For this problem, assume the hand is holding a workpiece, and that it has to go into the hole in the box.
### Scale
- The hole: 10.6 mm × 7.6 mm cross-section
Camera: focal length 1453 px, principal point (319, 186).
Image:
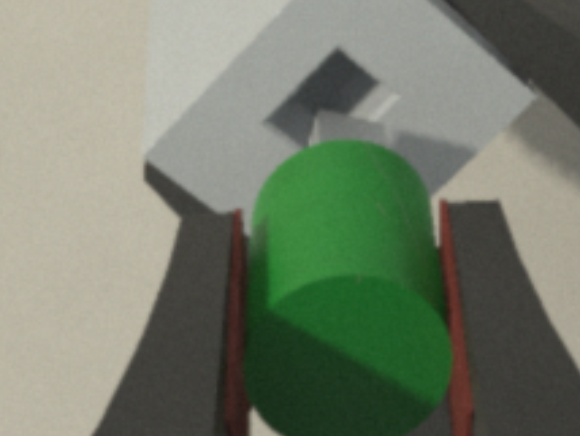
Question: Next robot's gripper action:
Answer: Tilt the workpiece's back end 5° right and 2° to the near side, pivoting on its leading end. Turn it 28° clockwise, as seen from its back end. Move the workpiece 2.2 mm to the near side. Then push it straight in.
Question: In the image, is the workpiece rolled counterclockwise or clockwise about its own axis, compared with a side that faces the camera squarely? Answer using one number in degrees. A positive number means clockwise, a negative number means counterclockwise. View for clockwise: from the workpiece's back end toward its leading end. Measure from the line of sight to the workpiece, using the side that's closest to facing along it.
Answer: 17
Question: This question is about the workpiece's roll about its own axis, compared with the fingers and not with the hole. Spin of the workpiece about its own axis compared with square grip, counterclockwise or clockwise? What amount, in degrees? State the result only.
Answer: clockwise, 17°
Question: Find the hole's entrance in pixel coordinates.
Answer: (330, 109)
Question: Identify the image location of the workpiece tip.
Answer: (338, 155)
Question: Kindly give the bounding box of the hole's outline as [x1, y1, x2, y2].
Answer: [267, 50, 393, 166]
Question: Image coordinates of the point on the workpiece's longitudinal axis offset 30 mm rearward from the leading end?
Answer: (346, 341)
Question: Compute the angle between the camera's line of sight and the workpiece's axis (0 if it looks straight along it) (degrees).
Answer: 30°
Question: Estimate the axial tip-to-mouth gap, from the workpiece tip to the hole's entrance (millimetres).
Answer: 6.0 mm
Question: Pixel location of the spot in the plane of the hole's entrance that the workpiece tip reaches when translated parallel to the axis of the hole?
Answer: (333, 128)
